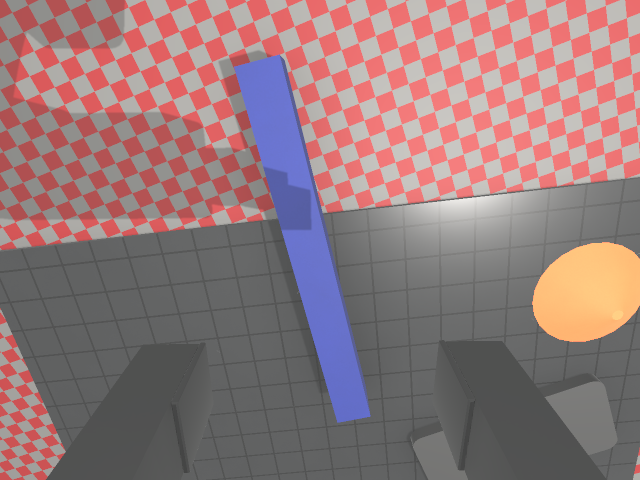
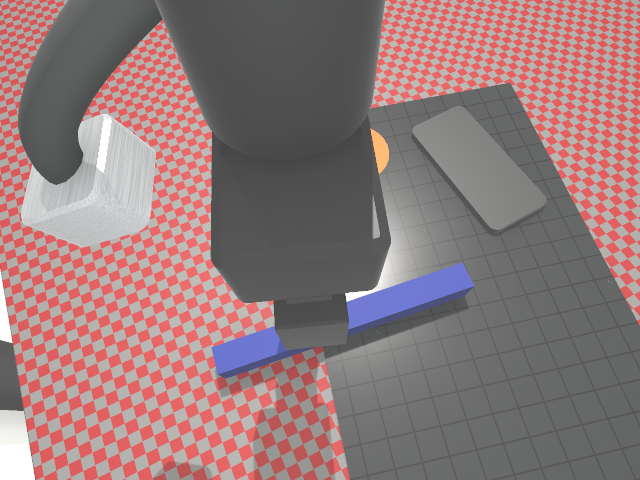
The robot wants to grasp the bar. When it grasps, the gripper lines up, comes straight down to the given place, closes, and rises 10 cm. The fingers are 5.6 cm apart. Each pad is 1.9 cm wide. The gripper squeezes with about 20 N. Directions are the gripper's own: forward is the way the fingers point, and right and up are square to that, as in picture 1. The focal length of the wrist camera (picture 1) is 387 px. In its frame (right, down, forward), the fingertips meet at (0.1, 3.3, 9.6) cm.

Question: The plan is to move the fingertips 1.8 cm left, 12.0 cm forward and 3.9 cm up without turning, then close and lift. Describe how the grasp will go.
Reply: It's held firmly, and lifts cleanly.

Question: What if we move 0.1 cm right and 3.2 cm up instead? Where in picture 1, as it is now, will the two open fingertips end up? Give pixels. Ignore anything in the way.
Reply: (198, 256) and (452, 253)

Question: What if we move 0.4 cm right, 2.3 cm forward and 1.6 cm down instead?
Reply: (247, 368) and (423, 366)
